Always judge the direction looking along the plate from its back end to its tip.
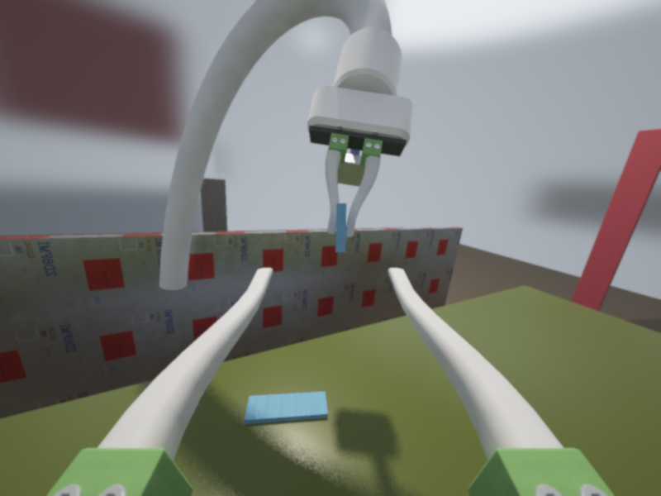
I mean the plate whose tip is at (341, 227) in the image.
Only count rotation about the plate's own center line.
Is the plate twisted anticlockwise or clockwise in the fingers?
clockwise
